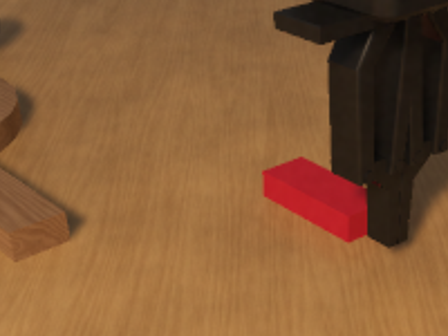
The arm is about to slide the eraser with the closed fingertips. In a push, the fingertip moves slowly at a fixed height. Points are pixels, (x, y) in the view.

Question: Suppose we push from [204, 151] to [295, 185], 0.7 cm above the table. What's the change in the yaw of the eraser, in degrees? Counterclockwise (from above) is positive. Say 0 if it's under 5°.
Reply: 0
